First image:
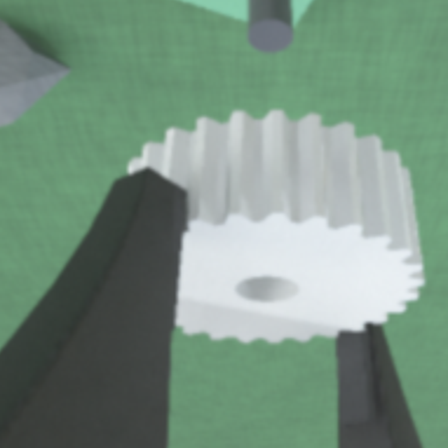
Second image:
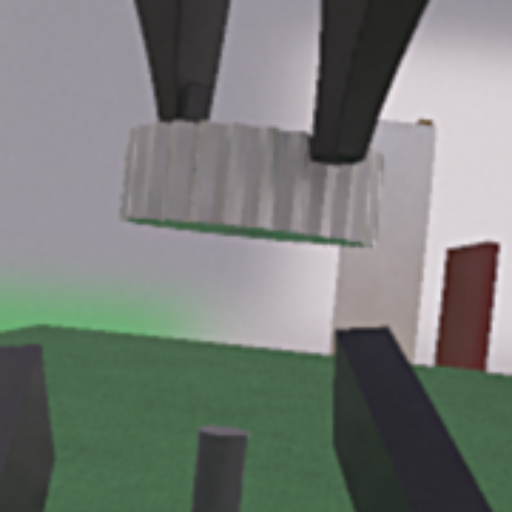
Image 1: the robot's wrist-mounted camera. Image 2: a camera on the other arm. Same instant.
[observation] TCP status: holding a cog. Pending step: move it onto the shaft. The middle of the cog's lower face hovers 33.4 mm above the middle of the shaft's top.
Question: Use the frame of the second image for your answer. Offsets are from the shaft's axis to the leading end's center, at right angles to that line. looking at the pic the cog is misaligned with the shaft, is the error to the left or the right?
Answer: to the right
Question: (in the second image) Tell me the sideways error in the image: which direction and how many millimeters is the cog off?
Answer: Right, 0.7 mm
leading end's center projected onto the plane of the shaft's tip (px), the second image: [227, 430]
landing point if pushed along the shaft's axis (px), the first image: [266, 38]
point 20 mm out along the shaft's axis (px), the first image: [271, 124]
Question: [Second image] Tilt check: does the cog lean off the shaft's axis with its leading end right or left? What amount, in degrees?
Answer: 1° left
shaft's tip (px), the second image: [223, 430]
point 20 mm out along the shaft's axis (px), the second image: [235, 312]
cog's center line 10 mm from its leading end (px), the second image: [253, 173]
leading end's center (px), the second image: [247, 232]
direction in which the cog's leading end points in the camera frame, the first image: [0.00, -0.80, 0.61]
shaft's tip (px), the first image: [270, 36]
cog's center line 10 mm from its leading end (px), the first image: [267, 257]
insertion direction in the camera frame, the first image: [-0.01, -0.79, 0.62]
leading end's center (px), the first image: [267, 196]
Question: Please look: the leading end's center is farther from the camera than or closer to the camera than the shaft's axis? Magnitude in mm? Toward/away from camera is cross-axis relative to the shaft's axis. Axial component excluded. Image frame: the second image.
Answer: 0.5 mm farther
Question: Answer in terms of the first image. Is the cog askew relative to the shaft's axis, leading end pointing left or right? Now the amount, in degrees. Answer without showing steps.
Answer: 1° right
